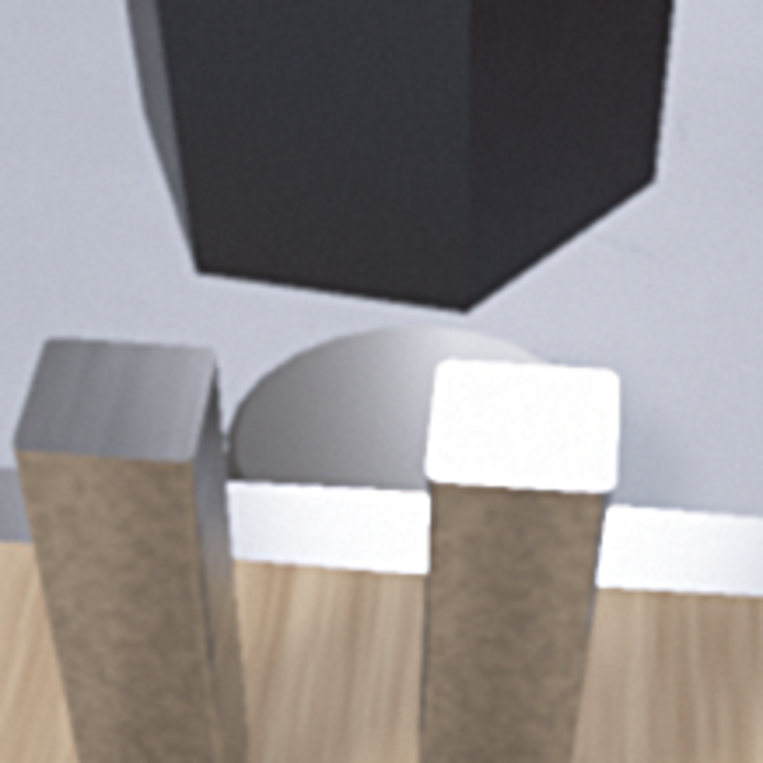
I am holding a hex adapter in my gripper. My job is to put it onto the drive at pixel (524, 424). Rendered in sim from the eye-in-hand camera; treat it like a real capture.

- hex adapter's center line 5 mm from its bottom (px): (390, 67)
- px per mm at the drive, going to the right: 14.3
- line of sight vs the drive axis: 52 deg
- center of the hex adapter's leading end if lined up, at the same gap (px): (553, 104)
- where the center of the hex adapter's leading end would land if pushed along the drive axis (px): (389, 472)
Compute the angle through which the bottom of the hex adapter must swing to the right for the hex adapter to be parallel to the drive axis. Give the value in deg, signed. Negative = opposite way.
-2
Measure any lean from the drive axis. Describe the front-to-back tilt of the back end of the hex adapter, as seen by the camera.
Leaning toward the camera
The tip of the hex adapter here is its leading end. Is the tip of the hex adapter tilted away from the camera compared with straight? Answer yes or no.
yes
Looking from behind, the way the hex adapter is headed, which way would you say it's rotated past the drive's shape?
Counterclockwise.
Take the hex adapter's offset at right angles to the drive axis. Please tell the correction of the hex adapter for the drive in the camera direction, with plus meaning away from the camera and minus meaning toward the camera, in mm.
+5.7 mm
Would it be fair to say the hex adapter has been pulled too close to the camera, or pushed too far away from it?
pulled
